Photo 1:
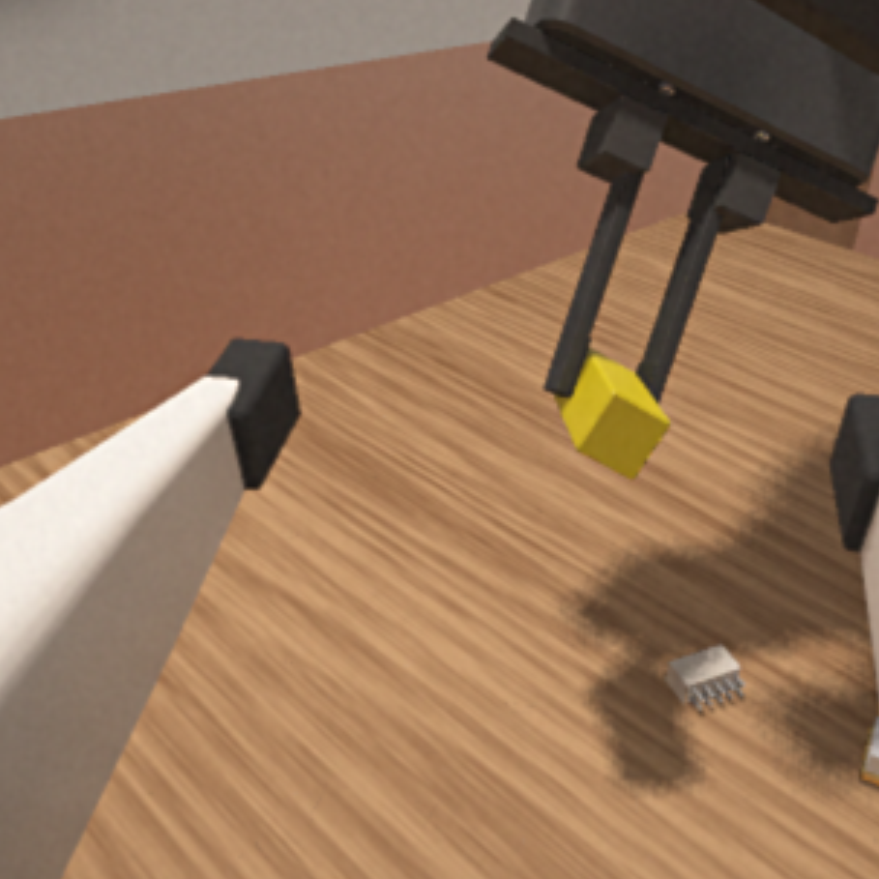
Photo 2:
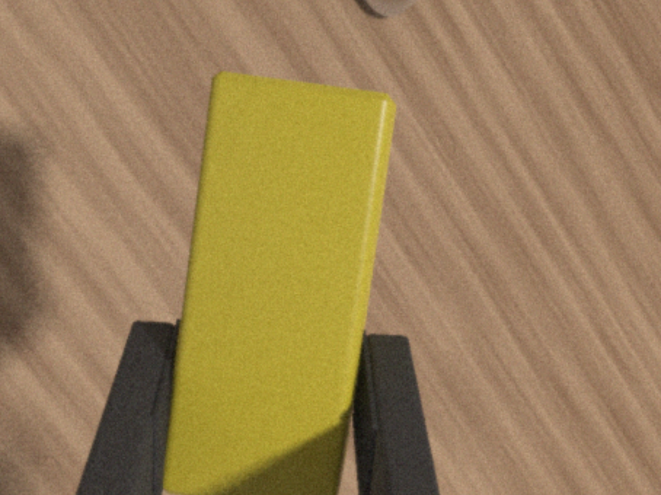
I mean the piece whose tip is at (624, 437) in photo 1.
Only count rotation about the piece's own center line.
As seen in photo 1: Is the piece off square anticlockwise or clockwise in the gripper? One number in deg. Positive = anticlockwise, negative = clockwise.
-8

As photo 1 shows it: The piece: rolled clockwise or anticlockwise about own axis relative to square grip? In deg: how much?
Clockwise, 8 degrees

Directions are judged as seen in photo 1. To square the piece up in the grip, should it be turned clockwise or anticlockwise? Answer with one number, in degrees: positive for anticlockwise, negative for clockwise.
8
